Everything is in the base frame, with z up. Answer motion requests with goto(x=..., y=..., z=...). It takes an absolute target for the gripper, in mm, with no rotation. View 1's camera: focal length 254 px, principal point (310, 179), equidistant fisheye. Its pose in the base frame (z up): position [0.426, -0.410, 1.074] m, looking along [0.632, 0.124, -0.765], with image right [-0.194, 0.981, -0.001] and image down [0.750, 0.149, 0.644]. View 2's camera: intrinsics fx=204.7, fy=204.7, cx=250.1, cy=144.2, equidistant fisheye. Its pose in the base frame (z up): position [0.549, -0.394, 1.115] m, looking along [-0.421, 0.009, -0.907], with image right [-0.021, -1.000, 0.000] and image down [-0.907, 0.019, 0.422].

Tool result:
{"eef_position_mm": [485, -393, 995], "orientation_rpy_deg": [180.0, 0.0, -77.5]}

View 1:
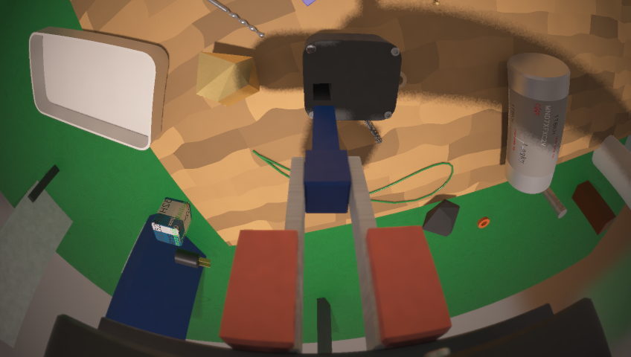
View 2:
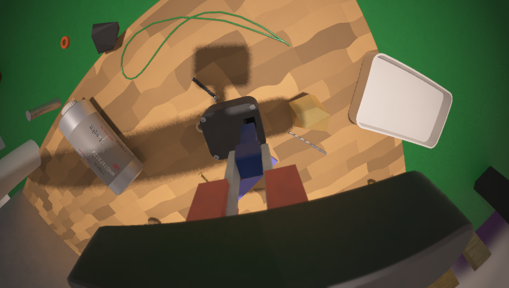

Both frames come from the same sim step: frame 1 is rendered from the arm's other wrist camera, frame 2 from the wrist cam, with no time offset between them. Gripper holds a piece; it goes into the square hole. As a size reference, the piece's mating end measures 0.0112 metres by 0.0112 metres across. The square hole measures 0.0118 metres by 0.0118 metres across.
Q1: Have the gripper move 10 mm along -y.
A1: goto(x=485, y=-403, z=995)
